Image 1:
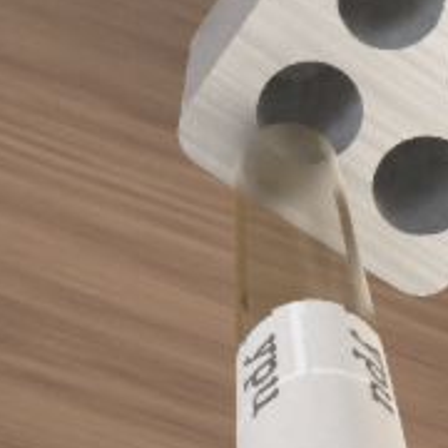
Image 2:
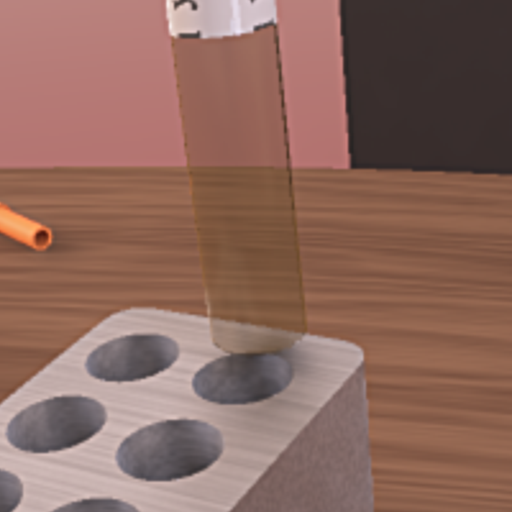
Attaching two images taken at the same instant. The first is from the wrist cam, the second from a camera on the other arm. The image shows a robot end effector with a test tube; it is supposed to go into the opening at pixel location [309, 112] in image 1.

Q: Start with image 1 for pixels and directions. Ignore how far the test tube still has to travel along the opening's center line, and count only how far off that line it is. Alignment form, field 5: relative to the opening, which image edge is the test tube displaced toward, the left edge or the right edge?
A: Left edge
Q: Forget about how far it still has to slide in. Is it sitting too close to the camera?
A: No
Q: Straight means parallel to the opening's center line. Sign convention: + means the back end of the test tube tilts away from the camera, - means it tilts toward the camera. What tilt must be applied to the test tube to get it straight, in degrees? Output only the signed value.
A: -3.1
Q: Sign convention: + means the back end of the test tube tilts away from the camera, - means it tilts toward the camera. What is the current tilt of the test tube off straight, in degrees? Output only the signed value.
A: +3.1
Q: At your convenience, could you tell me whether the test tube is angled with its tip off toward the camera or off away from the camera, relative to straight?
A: Toward
